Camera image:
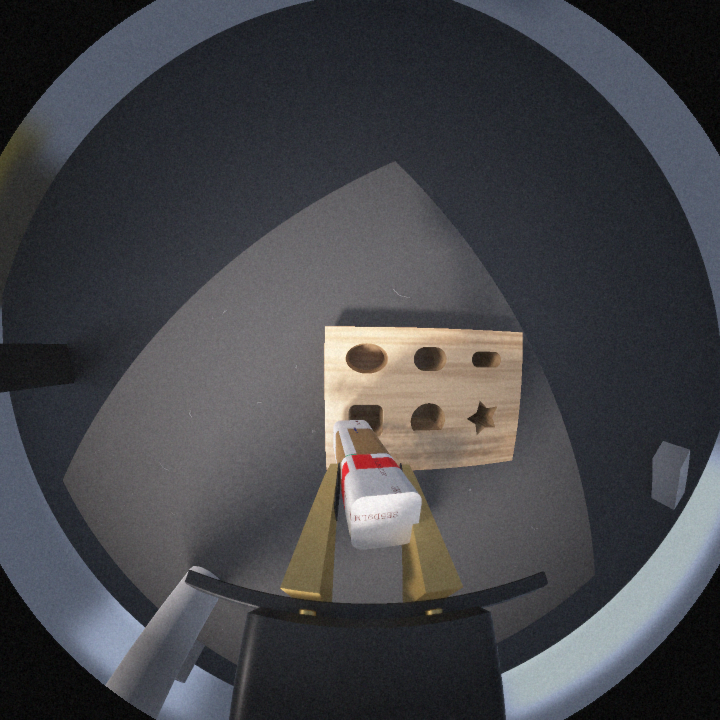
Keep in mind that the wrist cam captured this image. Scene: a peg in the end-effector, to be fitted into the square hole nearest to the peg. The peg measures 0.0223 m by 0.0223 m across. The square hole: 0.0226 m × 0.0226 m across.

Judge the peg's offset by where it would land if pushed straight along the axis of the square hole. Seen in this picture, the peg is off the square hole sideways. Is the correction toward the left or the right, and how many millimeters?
Toward the right, 9.2 mm
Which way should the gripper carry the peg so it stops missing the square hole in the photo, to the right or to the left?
It should carry it to the right.
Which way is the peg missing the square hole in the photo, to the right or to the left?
It's missing it to the left.
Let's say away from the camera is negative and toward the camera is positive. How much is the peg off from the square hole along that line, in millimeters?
-7.3 mm
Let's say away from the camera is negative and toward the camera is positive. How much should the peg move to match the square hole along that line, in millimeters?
+7.3 mm
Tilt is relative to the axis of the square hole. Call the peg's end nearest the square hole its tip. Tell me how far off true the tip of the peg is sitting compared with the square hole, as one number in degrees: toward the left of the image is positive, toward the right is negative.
9.6°
